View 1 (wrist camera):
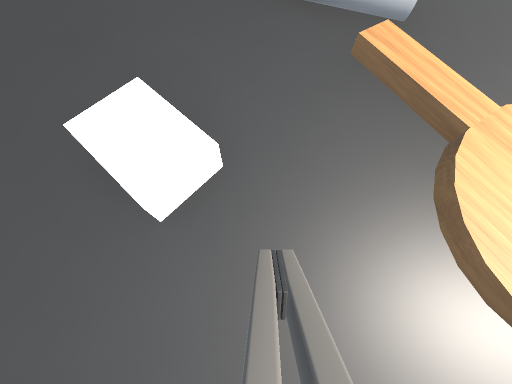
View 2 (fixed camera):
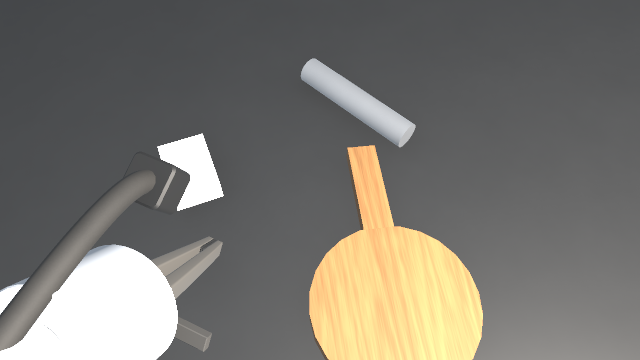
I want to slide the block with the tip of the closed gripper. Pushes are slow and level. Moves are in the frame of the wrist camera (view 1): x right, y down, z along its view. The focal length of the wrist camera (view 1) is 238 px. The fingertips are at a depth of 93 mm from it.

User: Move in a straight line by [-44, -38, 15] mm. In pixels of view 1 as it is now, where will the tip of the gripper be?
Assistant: [176, 169]

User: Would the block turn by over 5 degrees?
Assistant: No
